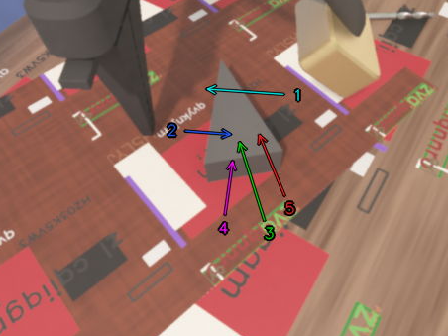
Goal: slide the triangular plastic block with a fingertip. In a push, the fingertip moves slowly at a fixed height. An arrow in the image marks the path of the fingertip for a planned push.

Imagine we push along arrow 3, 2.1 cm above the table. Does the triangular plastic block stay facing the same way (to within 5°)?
Yes
